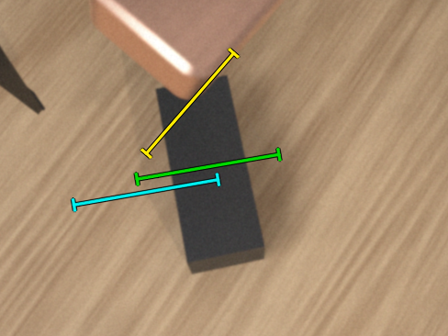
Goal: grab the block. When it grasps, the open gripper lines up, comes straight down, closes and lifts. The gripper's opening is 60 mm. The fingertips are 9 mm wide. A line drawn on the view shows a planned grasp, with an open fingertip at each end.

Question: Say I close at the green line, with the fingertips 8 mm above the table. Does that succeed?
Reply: Yes.
